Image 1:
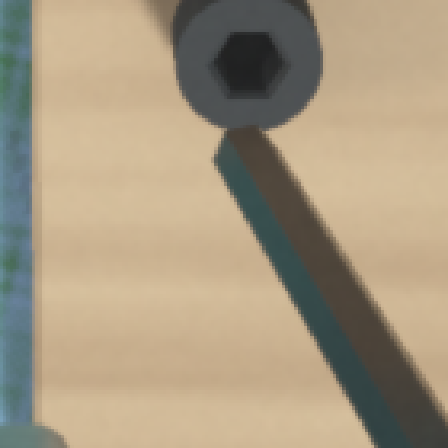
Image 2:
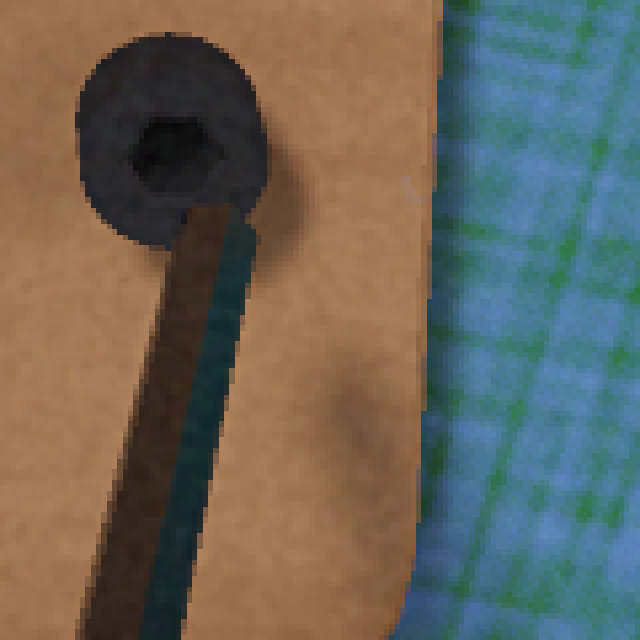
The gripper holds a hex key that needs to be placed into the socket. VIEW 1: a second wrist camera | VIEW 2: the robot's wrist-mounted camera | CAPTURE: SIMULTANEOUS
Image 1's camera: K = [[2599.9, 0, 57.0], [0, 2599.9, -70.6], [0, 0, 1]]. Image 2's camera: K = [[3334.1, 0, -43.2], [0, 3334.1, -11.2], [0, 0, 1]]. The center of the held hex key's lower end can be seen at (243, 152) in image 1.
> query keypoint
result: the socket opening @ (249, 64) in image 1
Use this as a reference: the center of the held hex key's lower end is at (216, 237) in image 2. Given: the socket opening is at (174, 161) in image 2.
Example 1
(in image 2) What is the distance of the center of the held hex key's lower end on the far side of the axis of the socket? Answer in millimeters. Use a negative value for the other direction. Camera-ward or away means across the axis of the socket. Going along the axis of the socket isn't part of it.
-1
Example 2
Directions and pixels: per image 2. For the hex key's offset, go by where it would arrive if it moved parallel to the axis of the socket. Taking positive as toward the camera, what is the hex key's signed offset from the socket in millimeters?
+1 mm
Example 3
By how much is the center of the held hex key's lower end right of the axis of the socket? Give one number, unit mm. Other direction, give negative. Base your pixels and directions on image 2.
1
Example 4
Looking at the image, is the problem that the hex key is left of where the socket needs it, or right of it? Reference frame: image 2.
It's right of it.
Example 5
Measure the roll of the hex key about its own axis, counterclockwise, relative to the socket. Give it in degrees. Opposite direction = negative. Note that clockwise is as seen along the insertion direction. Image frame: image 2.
10
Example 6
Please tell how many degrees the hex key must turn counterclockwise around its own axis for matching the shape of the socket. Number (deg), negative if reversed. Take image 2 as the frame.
-10
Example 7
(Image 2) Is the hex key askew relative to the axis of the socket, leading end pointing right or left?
right
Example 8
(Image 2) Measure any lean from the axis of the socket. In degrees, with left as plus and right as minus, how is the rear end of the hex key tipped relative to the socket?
+9°
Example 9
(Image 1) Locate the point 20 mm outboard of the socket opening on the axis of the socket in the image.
(275, 198)
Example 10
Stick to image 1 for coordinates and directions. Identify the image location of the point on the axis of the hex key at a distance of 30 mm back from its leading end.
(392, 399)
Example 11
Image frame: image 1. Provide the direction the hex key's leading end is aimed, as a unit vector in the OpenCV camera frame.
[-0.16, -0.30, 0.94]
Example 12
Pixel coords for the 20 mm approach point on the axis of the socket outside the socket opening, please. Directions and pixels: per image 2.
(204, 335)
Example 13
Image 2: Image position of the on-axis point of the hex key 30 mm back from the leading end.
(143, 565)
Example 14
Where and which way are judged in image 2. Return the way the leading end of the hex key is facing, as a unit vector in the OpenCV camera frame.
[0.16, -0.32, 0.93]
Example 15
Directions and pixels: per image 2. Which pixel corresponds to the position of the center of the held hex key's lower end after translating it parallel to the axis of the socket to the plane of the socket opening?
(198, 143)
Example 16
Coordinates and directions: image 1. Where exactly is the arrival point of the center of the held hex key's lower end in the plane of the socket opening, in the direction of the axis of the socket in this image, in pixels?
(230, 78)
